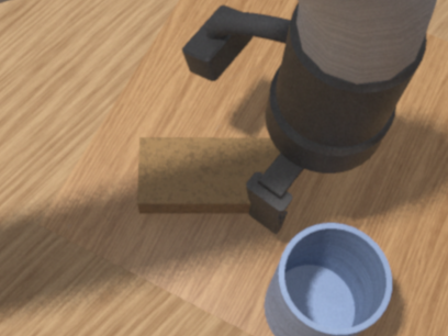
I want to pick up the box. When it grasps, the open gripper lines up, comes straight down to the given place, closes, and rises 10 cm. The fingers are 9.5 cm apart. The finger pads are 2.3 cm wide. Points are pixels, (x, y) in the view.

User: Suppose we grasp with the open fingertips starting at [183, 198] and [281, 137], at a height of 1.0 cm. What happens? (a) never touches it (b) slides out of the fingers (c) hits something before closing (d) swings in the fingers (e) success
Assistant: c
